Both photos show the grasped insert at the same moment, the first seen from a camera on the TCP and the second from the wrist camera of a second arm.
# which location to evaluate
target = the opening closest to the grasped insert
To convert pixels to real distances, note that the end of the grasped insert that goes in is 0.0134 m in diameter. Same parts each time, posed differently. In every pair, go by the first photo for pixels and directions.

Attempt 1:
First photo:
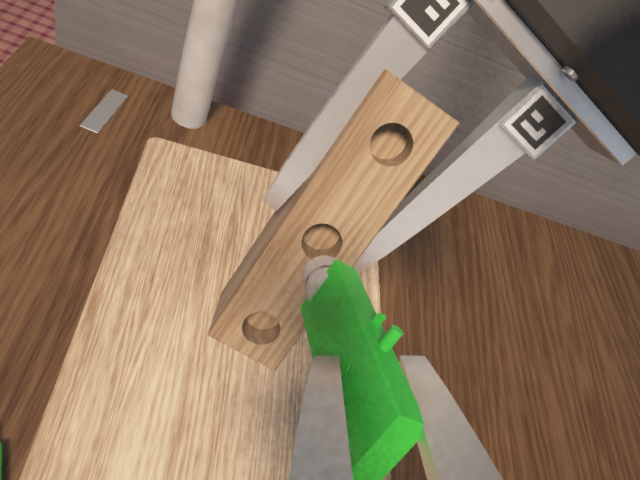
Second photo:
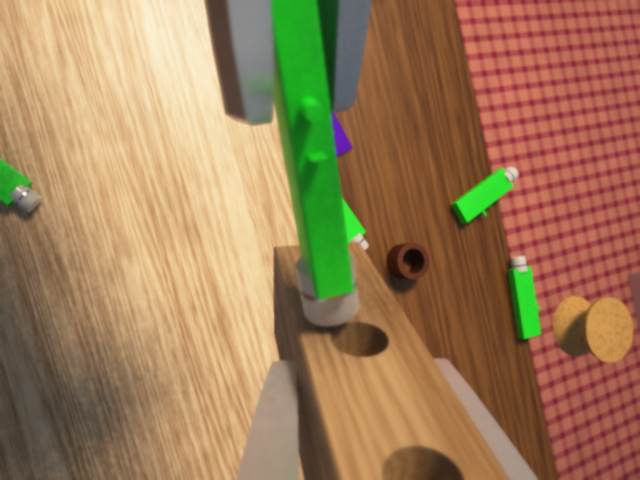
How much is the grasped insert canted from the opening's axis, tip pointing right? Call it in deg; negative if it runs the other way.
-7.6
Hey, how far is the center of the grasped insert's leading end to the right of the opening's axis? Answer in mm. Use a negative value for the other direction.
-1
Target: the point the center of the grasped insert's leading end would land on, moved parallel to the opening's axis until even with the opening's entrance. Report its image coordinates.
(321, 267)

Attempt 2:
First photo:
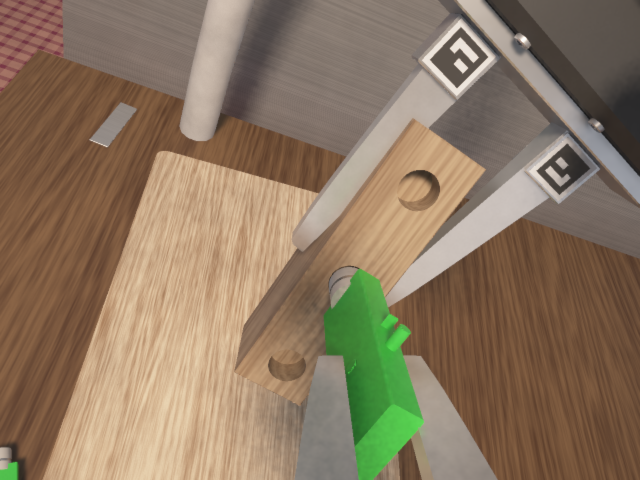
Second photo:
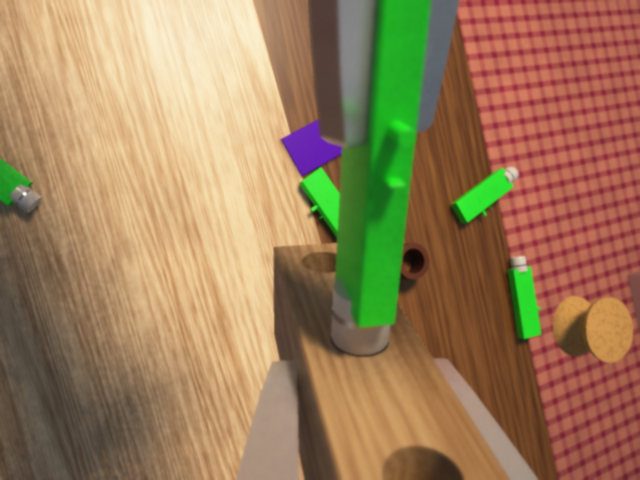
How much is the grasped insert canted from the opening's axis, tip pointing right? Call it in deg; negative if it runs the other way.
0.0
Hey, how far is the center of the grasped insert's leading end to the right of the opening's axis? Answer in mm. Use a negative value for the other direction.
0
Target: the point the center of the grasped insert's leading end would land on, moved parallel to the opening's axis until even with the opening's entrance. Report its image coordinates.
(348, 283)

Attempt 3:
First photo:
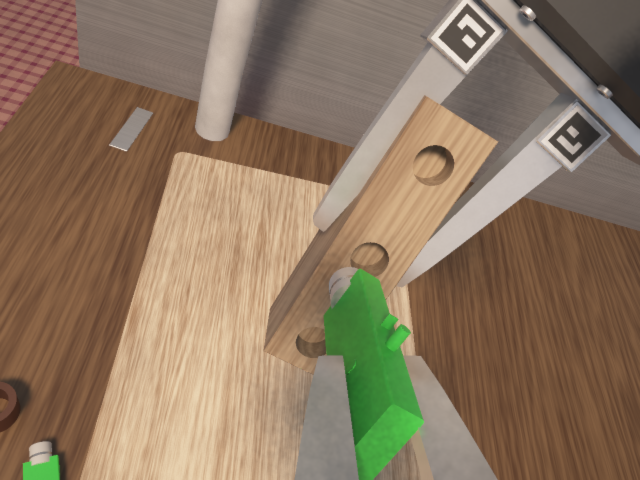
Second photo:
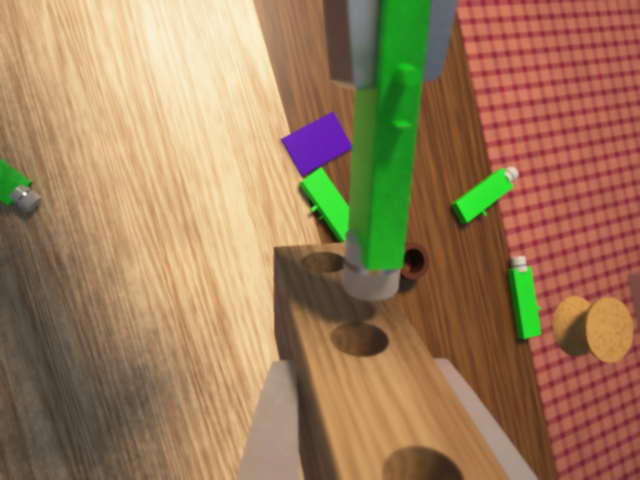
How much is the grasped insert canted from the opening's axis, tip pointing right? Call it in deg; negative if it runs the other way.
-0.8
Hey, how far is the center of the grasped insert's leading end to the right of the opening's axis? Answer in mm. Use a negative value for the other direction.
-9
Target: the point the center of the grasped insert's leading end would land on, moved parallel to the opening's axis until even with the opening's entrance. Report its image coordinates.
(346, 273)

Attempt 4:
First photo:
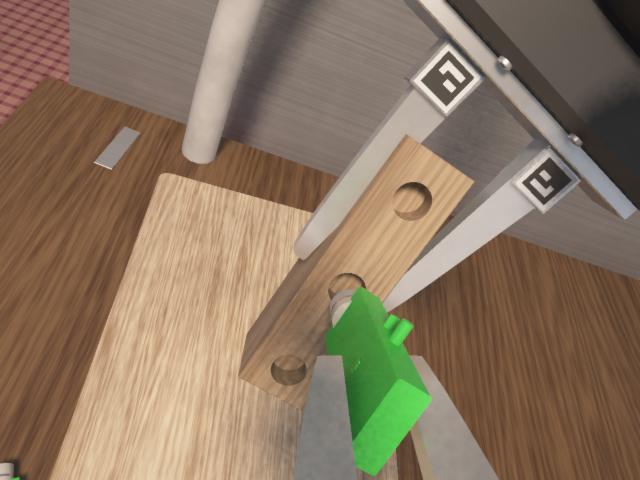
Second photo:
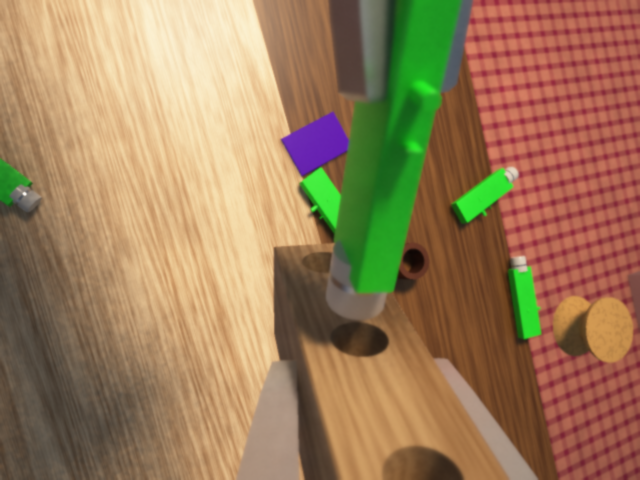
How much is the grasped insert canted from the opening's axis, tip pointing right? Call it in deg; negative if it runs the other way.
-2.1
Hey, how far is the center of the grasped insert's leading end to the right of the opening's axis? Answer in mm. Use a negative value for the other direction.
-1
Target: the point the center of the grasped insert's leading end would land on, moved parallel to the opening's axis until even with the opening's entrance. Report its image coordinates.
(346, 296)
